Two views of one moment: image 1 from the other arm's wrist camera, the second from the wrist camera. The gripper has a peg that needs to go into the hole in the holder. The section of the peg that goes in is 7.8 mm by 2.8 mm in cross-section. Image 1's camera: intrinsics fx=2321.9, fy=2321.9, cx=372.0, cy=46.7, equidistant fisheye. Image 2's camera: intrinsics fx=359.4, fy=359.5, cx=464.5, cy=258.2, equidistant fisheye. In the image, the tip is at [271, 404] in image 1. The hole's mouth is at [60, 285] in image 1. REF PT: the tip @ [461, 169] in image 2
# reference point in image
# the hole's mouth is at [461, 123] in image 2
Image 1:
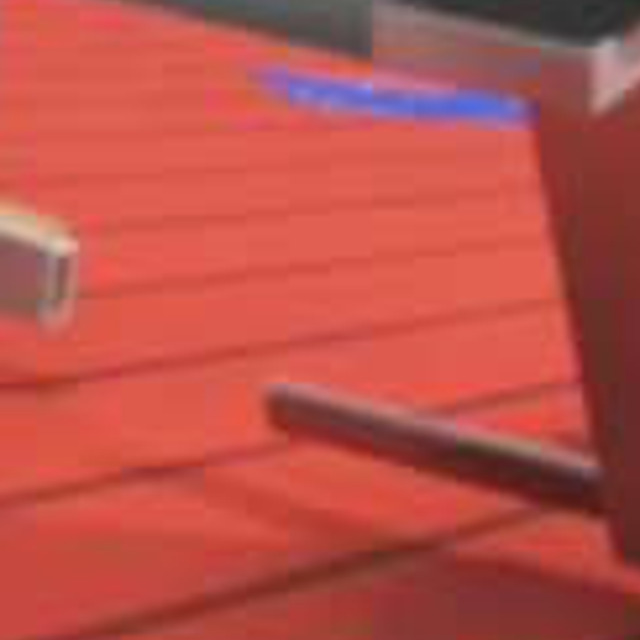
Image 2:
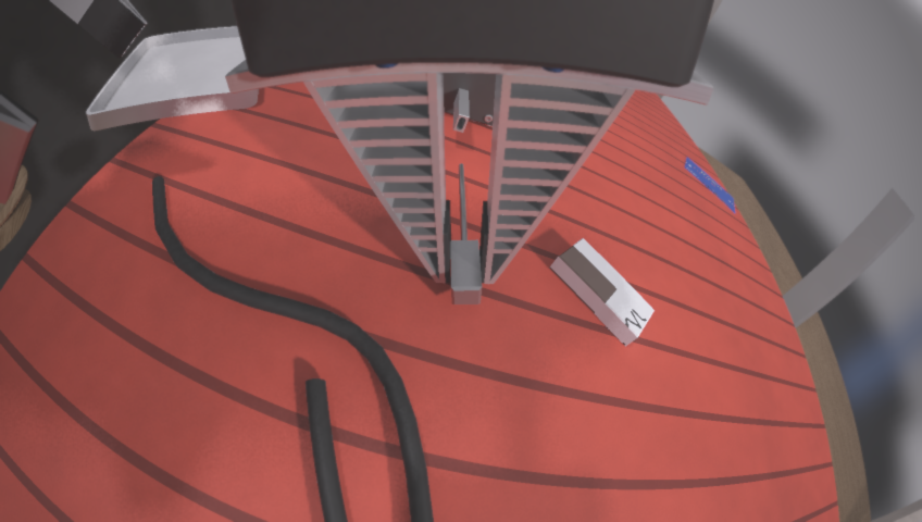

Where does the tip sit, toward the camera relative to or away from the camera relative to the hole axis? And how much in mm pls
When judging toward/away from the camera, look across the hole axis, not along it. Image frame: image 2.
Away, 8.7 mm
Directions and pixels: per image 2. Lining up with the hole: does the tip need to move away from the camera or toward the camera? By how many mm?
Toward, 8.7 mm
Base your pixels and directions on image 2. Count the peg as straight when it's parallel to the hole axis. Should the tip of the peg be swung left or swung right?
It should be swung right.
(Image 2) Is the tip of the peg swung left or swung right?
It's swung left.
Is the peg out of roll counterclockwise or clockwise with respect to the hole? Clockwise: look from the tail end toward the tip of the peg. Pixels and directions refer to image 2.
Counterclockwise
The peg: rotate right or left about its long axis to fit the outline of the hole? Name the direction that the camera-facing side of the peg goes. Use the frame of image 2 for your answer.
Right
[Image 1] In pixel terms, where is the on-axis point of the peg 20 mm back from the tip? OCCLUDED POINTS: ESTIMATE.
[405, 441]
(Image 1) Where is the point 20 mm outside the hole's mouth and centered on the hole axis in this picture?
[179, 321]
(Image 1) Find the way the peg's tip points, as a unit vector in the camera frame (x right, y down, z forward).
[-0.87, -0.16, 0.46]
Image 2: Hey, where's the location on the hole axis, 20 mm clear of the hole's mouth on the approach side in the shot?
[460, 141]
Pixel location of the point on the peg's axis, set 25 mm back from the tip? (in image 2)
[462, 200]
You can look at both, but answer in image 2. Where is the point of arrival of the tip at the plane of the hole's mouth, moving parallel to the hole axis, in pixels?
[461, 136]
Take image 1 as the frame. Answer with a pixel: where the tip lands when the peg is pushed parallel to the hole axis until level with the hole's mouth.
[65, 340]
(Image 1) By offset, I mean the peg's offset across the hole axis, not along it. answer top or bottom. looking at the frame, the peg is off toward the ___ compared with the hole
bottom
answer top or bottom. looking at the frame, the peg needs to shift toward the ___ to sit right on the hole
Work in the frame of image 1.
top
